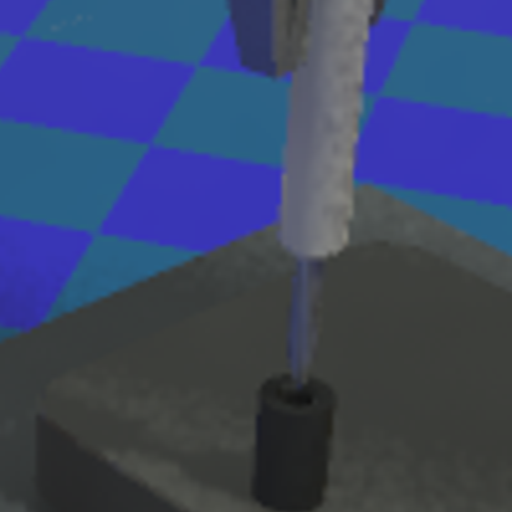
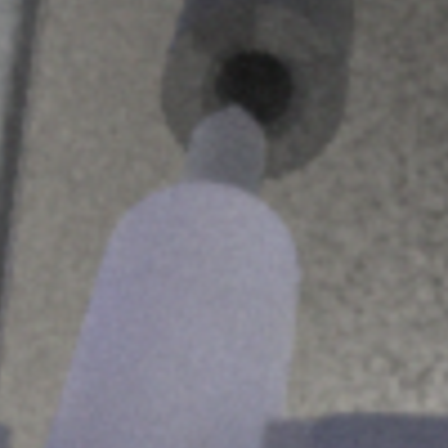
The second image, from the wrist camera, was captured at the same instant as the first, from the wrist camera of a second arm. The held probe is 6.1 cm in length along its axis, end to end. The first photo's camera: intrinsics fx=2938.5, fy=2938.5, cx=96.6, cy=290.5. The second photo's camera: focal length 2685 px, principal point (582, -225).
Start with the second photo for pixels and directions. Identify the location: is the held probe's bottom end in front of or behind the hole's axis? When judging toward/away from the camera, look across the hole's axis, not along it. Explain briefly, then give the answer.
The second photo: leading end at (235, 110), hole at (254, 92)
The first photo: leading end at (297, 390), hole at (297, 394)
Let g be the gap along the axis, d the offset away from the second photo's camera, and s the offset to the right in the second photo
s ≈ -0.7 mm
In the second photo it looks 1.0 mm out along the axis: 0.32 g + 0.95 d + 0.01 s = 1.0
In the first photo it looks 0.4 mm out along the axis: 0.85 g - 0.36 d + 0.38 s = 0.4
Solving: g = 1.1 mm, d = 0.7 mm
Final answer: behind
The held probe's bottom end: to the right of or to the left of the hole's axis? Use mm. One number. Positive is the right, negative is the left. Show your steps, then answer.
Leading end at (235, 110), hole at (254, 92)
Gap along the axis ≈ 1.1 mm
Pushed straight in, it lands at (237, 103)
Its miss has a component of 14.4 px to the left
Scale that way ≈ 21.1 px/mm
Offset = 14.4 / 21.1 = 0.7 mm
Final answer: -0.7
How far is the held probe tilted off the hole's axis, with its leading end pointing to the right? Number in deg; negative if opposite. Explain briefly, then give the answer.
Leading end at (235, 110)
30 mm back along its center line: (179, 378)
If it were straight, that would be at (179, 378)
The difference has a component of 0.0 px to the right
At about 27.69 px/mm, that's 0.0 / 27.69 = 0.0 mm
Its rear end leans asin(0.0 / 30) = 0° that way
Final answer: 0
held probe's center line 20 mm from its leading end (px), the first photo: (312, 239)
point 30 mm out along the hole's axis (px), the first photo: (318, 165)
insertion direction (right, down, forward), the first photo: [-0.05, 0.86, 0.50]
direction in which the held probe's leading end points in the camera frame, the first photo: [-0.05, 0.86, 0.50]
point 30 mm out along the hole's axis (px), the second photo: (204, 352)
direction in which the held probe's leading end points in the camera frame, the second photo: [-0.06, -0.20, 0.98]
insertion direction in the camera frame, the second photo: [-0.06, -0.20, 0.98]
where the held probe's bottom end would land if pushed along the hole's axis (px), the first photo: (297, 398)
